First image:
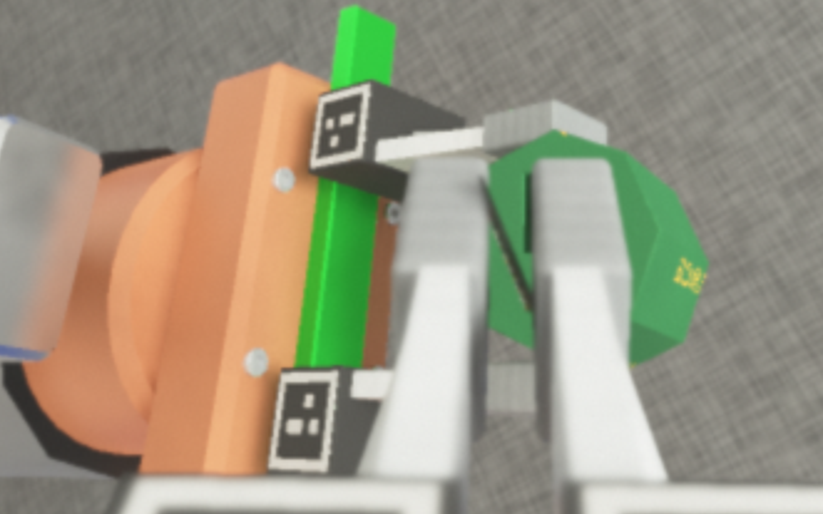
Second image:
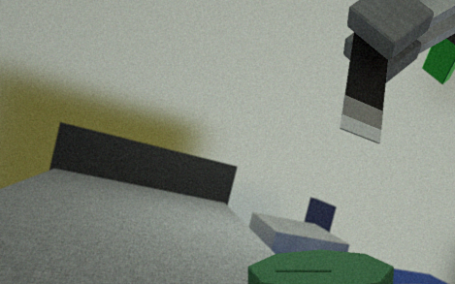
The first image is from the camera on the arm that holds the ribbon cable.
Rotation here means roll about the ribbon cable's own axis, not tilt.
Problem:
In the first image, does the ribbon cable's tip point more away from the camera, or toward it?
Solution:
away
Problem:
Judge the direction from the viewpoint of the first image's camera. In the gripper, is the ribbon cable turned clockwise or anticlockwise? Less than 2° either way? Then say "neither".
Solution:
anticlockwise
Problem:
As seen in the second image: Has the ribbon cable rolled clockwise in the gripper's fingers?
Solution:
yes
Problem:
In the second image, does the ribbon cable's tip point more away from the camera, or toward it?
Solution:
toward
